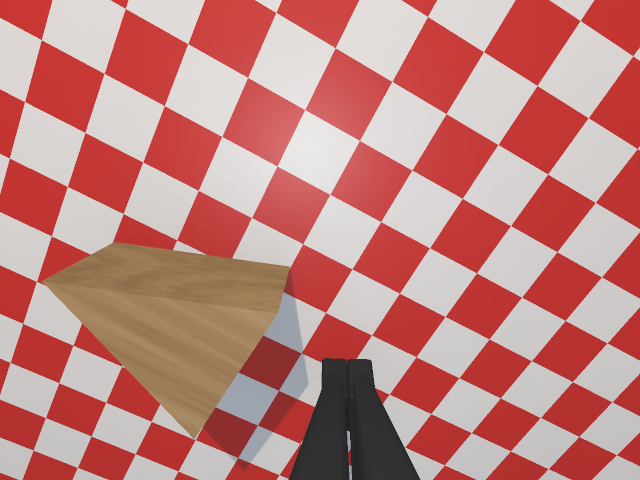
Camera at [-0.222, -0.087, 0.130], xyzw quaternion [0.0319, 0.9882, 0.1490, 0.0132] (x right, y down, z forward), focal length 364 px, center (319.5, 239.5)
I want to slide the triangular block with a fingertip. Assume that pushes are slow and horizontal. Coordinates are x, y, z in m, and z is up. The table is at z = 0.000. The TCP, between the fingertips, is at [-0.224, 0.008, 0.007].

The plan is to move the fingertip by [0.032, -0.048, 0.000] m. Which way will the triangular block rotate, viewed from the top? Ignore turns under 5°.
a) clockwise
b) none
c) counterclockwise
c
